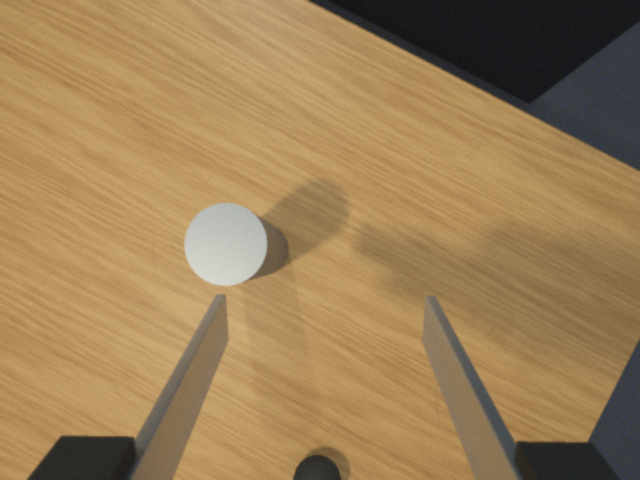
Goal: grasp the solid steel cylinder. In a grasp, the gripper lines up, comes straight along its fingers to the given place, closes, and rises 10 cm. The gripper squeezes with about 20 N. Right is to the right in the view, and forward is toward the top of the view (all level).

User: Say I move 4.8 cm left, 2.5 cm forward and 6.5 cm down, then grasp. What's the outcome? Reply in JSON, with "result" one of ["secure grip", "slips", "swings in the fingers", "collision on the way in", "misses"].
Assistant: {"result": "secure grip"}

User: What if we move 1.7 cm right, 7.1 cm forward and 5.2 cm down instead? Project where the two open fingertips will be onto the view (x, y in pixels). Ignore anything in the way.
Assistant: [289, 151] and [435, 151]

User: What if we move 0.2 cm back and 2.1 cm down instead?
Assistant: [239, 315] and [411, 316]

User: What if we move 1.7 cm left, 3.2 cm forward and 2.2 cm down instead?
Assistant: [198, 228] and [368, 230]

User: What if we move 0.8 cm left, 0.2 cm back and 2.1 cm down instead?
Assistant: [218, 314] and [391, 316]
